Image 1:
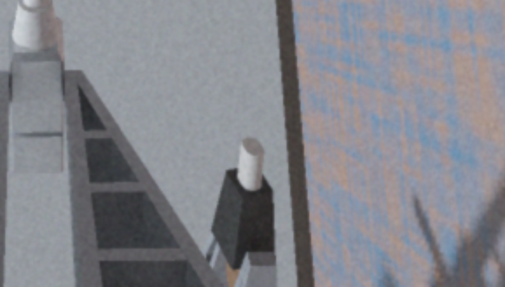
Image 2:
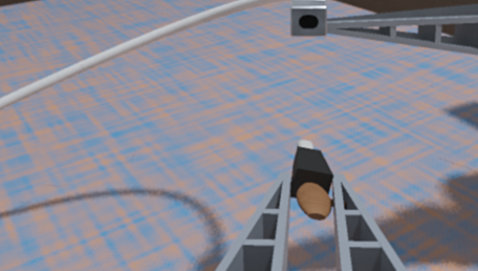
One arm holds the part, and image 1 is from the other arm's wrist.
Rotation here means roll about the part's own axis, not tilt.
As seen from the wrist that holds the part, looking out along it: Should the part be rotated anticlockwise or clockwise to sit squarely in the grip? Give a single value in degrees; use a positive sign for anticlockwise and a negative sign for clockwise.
13

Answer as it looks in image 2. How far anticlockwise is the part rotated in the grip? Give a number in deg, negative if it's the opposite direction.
-13
